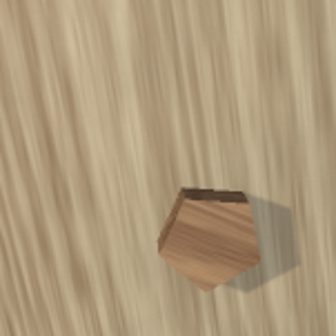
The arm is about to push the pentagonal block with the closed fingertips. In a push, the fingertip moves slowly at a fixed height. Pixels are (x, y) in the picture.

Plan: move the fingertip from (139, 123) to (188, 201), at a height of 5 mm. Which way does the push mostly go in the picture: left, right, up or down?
down

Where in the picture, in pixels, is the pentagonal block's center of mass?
(209, 236)

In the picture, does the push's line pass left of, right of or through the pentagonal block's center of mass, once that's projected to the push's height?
Through it

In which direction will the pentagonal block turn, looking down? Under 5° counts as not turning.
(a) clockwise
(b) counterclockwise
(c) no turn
c
